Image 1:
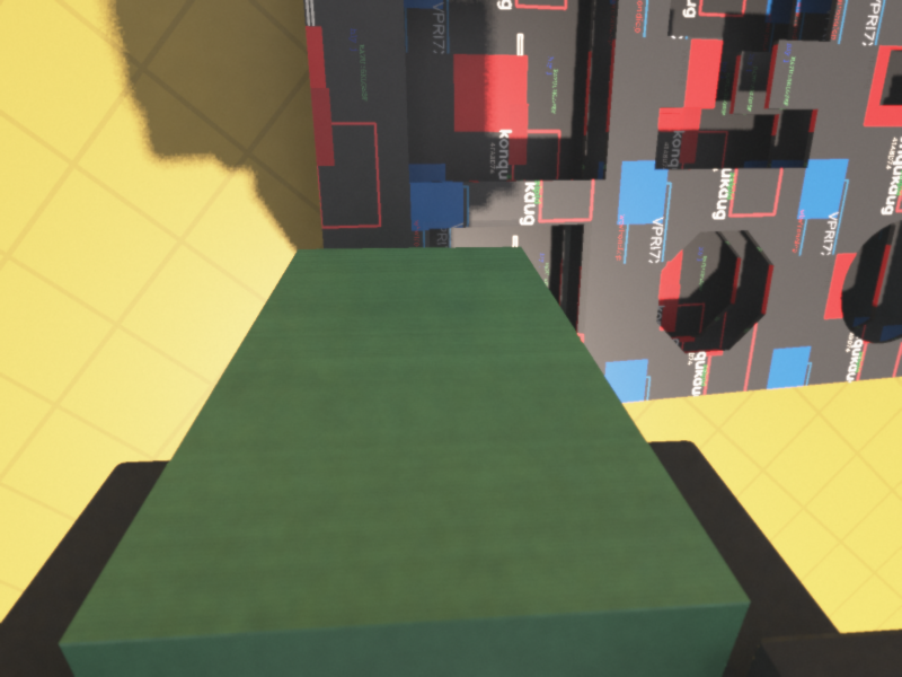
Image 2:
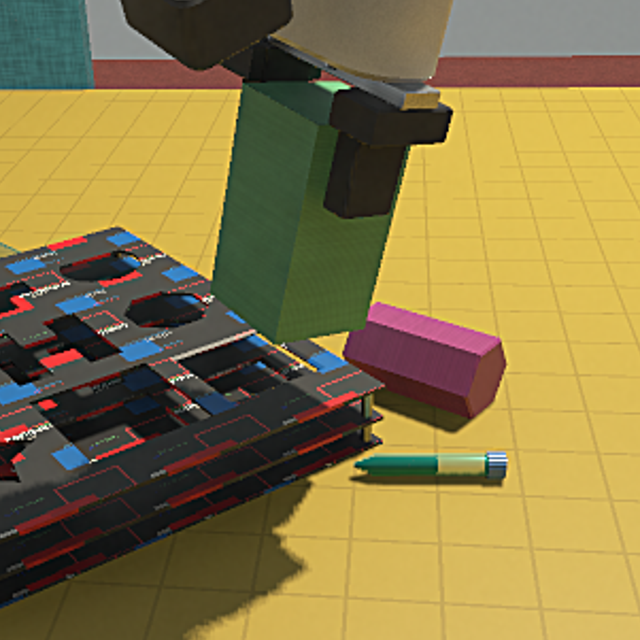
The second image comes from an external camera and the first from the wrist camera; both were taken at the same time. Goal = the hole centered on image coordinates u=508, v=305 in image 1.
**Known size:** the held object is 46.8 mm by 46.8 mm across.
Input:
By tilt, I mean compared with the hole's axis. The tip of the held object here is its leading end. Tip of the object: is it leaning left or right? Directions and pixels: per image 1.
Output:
Right.
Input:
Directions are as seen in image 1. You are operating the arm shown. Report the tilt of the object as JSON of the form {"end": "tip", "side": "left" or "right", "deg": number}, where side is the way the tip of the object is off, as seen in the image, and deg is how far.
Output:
{"end": "tip", "side": "right", "deg": 6.3}
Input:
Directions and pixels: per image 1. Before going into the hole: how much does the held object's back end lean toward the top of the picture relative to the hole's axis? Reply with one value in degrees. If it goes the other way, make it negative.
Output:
-9.3
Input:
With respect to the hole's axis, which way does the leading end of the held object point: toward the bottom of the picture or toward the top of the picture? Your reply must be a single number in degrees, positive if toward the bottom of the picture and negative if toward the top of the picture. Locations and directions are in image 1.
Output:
-9.3
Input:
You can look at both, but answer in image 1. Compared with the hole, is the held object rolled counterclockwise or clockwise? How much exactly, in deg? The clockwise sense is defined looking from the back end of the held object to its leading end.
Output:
0.0°
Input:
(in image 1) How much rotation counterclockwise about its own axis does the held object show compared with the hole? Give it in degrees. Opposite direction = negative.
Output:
0.0
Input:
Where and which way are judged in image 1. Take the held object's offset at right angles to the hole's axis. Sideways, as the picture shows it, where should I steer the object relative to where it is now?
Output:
Further right
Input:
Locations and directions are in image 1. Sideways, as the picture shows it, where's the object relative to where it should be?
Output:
Too far left
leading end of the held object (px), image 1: [413, 346]
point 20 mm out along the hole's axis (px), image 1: [528, 322]
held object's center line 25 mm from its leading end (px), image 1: [414, 407]
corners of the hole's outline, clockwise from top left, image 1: [429, 229], [585, 224], [576, 371], [433, 383]
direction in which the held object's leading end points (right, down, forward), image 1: [-0.07, -0.45, 0.89]
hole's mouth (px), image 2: [246, 363]
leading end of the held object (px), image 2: [286, 311]
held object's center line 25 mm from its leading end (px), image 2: [298, 255]
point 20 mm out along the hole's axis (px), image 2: [245, 323]
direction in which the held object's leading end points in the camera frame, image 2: [-0.16, 0.81, 0.57]
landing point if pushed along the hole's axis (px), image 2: [287, 393]
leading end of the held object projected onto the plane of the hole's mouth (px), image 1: [397, 305]
